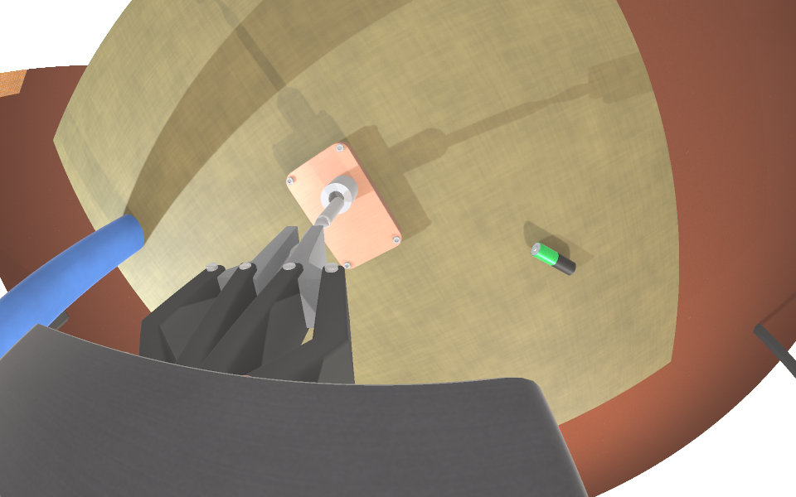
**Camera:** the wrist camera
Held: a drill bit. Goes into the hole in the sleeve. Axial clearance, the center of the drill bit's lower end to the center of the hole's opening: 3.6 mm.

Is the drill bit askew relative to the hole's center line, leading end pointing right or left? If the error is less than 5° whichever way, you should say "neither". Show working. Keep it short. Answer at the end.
Leading end at (338, 202)
30 mm back along its center line: (326, 218)
If it were straight, that would be at (328, 216)
The difference has a component of 2.4 px left
At about 1.57 px/mm, that's 2.4 / 1.57 = 1.5 mm
Its back end leans asin(1.5 / 30) = 3° that way, so its leading end points right
So: neither
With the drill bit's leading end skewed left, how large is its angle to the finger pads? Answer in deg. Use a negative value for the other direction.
-6
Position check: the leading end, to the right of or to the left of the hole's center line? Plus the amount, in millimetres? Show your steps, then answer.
Leading end at (338, 202), hole at (336, 198)
Gap along the axis ≈ 3.6 mm
Pushed straight in, it lands at (339, 201)
Its miss has a component of 3.4 px right
Scale that way ≈ 1.37 px/mm
Offset = 3.4 / 1.37 = 2.5 mm
So: Right, 2.5 mm
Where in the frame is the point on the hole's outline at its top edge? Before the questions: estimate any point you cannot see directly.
(335, 191)
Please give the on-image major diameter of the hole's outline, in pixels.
15 px
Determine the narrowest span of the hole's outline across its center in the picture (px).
14 px
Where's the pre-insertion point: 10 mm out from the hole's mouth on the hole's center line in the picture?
(332, 202)
